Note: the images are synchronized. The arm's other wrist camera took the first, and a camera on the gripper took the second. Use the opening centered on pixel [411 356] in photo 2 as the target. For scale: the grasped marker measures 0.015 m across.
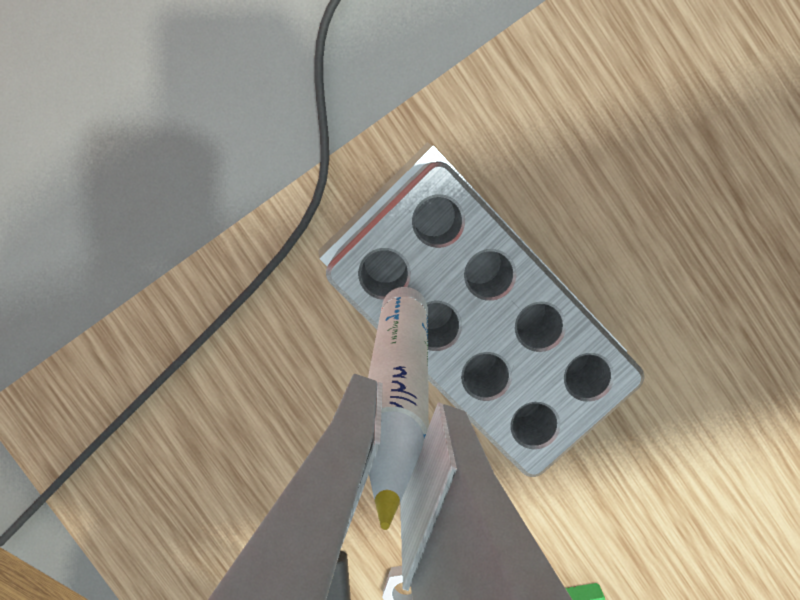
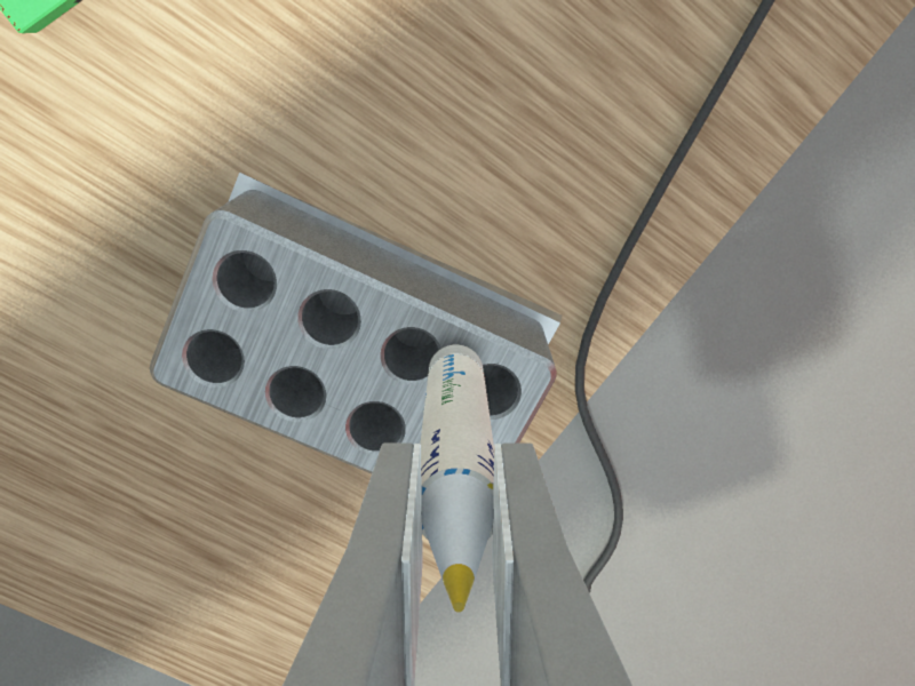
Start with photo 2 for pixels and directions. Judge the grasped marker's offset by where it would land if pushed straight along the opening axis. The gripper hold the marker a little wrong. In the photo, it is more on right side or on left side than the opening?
Right side
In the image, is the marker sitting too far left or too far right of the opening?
Right
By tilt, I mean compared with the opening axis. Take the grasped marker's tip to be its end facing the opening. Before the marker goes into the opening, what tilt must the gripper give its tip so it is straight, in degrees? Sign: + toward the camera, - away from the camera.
+7°
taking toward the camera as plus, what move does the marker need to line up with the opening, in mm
+1.8 mm
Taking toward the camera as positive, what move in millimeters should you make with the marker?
1.8 mm
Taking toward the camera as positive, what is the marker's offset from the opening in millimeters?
-1.8 mm
